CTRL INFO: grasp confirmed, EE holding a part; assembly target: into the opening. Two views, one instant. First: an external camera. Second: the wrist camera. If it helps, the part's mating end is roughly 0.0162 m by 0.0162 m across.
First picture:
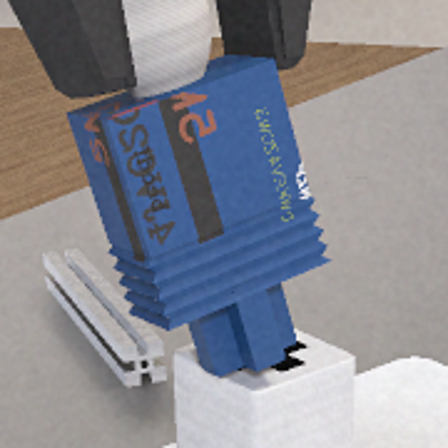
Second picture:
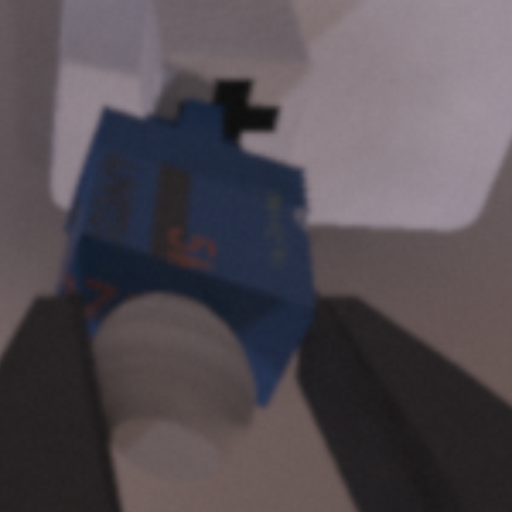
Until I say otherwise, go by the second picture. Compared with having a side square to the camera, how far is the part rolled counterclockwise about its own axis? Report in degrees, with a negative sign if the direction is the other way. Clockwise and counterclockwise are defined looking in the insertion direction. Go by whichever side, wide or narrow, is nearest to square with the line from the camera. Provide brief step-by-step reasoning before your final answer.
Across its tip, its midline runs from (143, 126) to (234, 155)
Square to the camera, that would run from (141, 136) to (237, 145)
So it's rolled about 15° clockwise
So: -15
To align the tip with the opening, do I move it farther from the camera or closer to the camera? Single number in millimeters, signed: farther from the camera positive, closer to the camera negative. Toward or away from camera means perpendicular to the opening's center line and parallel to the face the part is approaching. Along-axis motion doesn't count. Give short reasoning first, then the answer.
The second picture: tip at (189, 140), opening at (227, 117)
The first picture: tip at (250, 357), opening at (263, 353)
Let g be the gap along the axis, d the offset away from the second picture's camera, and s the offset to the right in the second picture
s ≈ -6.7 mm
In the second picture it looks 2.7 mm out along the axis: 0.67 g + 0.75 d + 0.02 s = 2.7
In the first picture it looks -0.7 mm out along the axis: 0.92 g - 0.23 d + 0.33 s = -0.7
Solving: g = 2.1 mm, d = 1.9 mm
So: -1.9
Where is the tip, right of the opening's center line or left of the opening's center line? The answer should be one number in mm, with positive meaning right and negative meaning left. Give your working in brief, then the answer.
Tip at (189, 140), opening at (227, 117)
Gap along the axis ≈ 2.1 mm
Pushed straight in, it lands at (187, 132)
Its miss has a component of 41.4 px left
Scale that way ≈ 6.19 px/mm
Offset = 41.4 / 6.19 = 6.7 mm
So: -6.7
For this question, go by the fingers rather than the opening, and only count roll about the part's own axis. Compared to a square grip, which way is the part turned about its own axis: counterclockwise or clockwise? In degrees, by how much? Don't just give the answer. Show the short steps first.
Across its tip, its midline runs from (143, 126) to (234, 155)
Square in the fingers, that would run from (141, 135) to (237, 146)
So it's rolled about 13° clockwise
So: 13 degrees clockwise
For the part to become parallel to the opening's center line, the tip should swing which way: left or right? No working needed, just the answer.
left
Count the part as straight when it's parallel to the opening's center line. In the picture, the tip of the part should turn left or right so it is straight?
left
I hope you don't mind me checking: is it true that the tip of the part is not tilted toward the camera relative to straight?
Yes
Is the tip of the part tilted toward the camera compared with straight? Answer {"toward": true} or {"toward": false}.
{"toward": false}
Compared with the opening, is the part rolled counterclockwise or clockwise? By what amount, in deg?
11 degrees clockwise
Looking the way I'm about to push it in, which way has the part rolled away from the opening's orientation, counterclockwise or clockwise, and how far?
Clockwise, 11°.
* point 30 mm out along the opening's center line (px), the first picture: (260, 187)
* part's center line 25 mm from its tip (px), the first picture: (209, 219)
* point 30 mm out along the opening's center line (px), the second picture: (253, 256)
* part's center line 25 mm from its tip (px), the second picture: (182, 225)
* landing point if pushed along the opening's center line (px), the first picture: (250, 368)
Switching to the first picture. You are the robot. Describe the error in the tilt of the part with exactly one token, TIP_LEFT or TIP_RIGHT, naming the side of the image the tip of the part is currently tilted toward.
TIP_RIGHT
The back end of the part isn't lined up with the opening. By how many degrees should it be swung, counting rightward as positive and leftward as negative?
+15°
